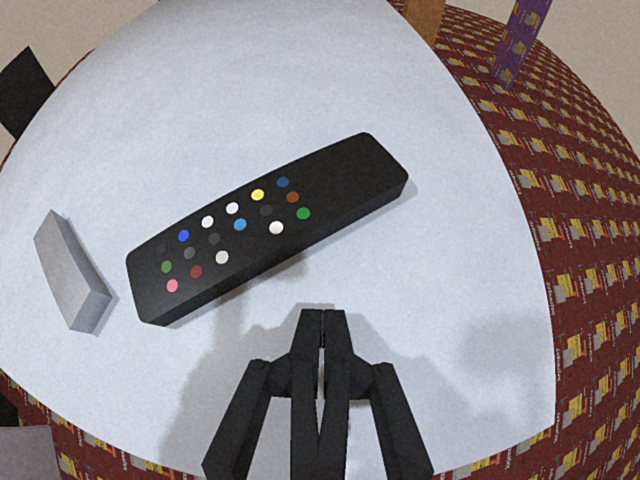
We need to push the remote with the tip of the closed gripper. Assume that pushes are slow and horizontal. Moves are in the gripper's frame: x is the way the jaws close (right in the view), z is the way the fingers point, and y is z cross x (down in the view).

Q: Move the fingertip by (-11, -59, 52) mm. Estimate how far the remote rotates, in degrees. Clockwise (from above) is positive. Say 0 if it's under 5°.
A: -25

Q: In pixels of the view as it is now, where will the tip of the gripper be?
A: (307, 180)

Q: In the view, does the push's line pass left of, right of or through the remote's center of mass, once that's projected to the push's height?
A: Right of it
